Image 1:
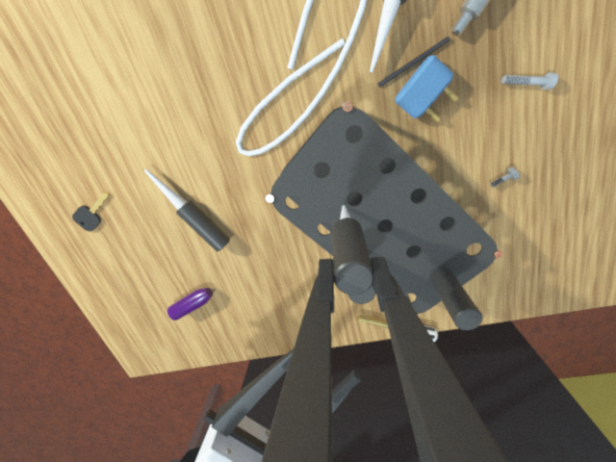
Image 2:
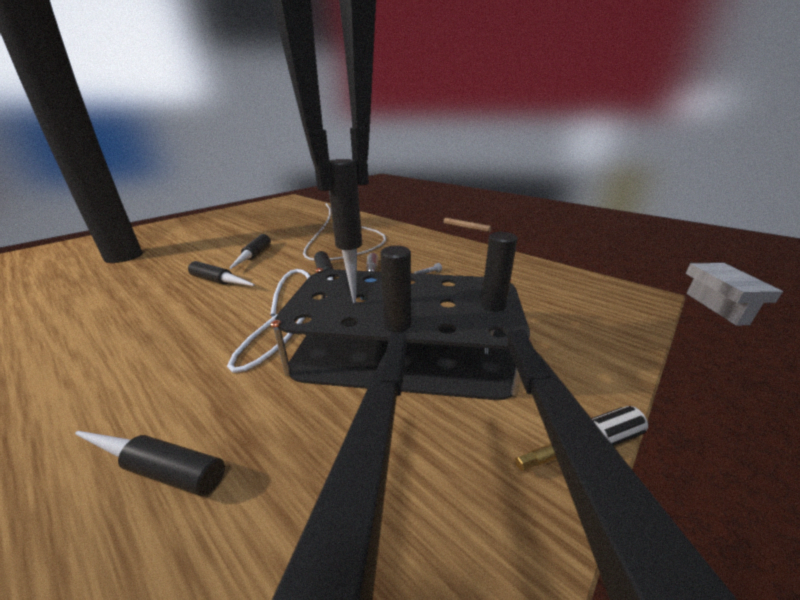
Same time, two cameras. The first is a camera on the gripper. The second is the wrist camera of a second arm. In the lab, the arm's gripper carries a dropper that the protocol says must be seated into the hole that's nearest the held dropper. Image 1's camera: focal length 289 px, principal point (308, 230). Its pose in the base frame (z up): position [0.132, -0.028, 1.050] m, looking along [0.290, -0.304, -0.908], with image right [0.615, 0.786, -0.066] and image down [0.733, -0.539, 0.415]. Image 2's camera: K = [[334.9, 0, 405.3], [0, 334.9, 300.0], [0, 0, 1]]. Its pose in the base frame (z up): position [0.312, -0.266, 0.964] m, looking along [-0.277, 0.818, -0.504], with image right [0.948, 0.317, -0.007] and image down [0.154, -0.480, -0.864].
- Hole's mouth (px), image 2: (361, 297)
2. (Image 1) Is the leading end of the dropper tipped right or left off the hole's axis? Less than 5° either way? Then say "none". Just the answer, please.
none
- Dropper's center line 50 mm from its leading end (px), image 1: (347, 233)
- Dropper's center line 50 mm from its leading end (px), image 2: (348, 240)
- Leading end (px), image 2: (354, 302)
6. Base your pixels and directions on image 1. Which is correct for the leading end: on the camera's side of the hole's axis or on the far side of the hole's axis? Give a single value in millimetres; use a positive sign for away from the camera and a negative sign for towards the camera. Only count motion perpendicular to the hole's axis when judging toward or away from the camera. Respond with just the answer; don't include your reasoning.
3.5
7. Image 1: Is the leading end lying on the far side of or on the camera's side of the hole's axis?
Far side
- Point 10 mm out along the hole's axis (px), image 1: (355, 203)
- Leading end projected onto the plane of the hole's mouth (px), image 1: (343, 205)
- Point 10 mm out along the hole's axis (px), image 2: (360, 287)
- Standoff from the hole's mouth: 1.7 mm
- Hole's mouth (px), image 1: (354, 199)
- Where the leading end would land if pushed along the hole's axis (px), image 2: (354, 303)
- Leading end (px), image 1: (343, 206)
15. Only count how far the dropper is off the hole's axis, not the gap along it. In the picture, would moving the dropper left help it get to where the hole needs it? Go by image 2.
No
